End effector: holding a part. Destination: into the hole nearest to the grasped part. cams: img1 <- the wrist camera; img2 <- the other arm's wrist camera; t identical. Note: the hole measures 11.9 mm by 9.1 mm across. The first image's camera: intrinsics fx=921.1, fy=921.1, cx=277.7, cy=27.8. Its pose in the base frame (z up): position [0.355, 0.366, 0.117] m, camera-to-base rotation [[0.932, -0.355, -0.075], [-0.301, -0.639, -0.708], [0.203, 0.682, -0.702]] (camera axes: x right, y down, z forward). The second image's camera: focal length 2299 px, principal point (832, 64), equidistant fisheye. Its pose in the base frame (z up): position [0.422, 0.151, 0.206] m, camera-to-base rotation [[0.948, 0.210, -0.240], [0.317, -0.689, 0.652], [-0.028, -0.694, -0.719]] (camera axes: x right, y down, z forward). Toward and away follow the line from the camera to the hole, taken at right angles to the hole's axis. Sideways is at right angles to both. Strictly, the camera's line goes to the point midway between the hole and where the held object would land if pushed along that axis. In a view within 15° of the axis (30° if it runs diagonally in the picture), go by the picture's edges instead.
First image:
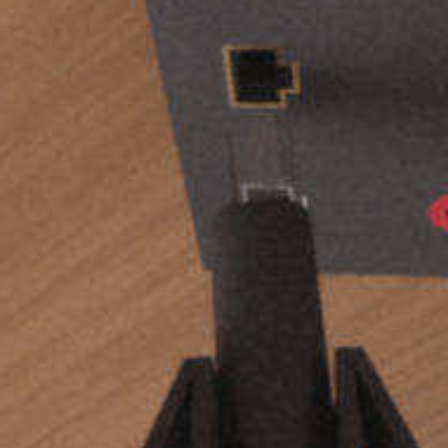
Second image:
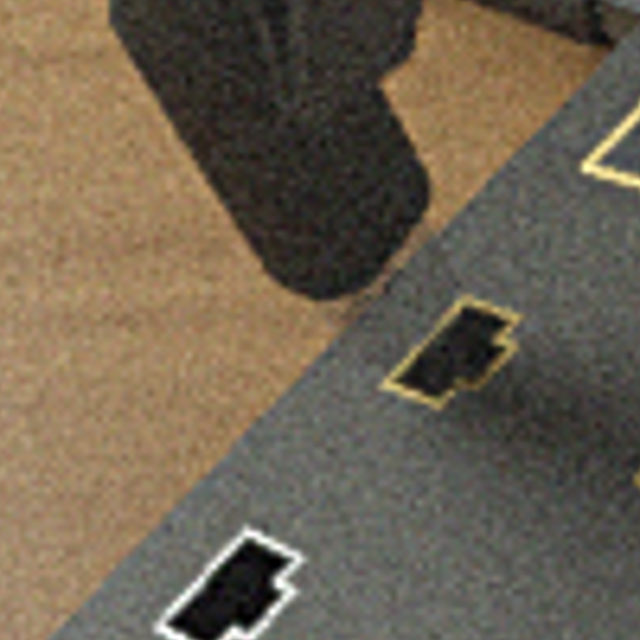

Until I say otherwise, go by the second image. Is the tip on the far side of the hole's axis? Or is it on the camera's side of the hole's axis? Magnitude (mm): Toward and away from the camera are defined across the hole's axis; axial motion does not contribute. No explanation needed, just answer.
2 mm to the camera's side
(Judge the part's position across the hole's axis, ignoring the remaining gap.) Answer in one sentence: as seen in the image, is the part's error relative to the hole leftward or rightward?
Its error is leftward.
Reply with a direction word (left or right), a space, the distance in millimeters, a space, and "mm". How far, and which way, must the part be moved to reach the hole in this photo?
right 3 mm
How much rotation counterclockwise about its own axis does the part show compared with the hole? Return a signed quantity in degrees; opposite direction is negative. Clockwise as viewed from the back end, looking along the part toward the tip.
0
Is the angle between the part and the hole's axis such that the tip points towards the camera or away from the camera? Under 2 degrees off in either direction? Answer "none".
away
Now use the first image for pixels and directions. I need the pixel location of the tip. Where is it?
(252, 131)
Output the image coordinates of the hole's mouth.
(255, 77)
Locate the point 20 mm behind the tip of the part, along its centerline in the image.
(264, 262)
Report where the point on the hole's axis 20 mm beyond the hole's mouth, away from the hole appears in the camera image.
(243, 190)
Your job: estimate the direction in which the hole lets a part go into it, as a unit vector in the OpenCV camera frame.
[0.06, -0.71, 0.71]
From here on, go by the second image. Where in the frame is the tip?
(404, 319)
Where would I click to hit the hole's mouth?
(452, 351)
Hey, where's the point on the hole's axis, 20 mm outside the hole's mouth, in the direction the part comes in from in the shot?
(378, 203)
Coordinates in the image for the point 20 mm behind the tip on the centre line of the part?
(329, 193)
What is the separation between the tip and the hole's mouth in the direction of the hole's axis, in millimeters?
8
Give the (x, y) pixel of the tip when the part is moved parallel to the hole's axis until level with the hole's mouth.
(432, 373)
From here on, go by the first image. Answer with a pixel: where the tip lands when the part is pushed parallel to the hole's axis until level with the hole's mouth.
(257, 91)
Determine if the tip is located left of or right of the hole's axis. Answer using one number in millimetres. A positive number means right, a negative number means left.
+1
